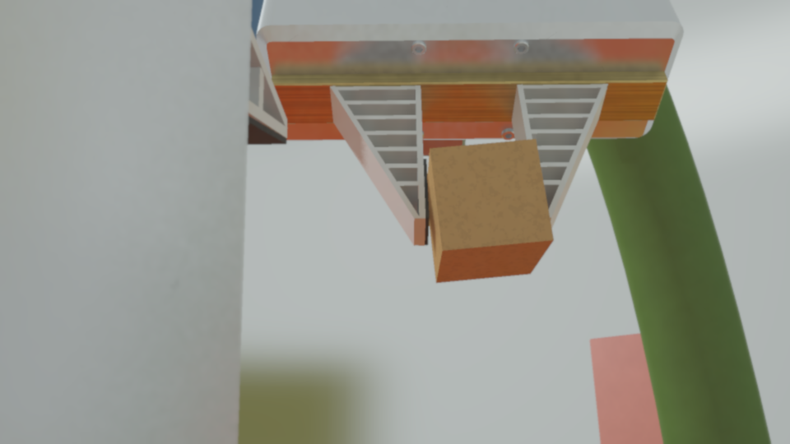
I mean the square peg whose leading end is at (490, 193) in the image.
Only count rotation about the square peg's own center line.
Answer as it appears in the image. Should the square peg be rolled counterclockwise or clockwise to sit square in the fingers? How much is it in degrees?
5° clockwise
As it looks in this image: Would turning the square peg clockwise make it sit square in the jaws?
yes
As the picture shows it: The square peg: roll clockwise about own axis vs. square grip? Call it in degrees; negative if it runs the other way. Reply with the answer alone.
-5
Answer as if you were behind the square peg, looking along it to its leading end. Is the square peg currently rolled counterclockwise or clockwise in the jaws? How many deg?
5° clockwise
